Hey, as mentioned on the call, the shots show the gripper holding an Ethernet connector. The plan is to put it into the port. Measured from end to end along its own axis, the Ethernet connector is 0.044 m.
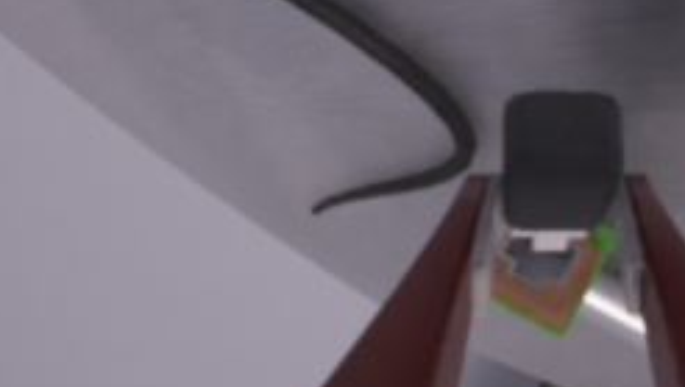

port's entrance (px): x=539, y=252
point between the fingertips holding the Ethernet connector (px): x=556, y=193
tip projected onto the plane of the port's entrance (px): x=550, y=254
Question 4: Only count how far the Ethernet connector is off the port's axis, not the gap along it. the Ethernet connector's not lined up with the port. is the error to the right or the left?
to the right
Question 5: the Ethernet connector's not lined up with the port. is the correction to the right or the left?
to the left
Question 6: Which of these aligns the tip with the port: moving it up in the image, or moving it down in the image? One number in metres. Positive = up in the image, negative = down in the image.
0.000
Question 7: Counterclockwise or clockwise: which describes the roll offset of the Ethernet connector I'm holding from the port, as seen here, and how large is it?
Counterclockwise, 28°.
